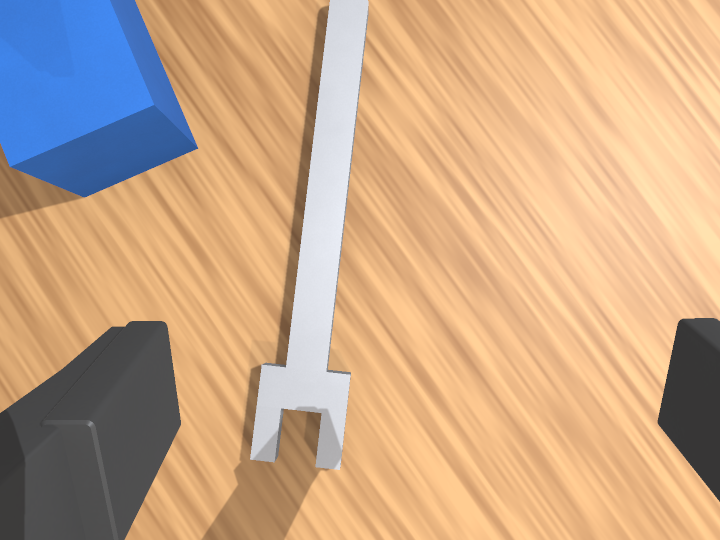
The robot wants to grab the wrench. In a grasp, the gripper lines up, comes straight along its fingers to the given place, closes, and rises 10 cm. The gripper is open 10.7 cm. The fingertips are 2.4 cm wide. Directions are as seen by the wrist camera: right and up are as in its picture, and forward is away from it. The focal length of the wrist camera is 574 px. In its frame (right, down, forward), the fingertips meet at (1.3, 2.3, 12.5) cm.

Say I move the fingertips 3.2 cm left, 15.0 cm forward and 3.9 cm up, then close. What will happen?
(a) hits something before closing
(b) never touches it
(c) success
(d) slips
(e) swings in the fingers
c

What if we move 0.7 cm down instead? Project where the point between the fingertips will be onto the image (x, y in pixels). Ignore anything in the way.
(419, 406)

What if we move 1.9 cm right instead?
(507, 374)
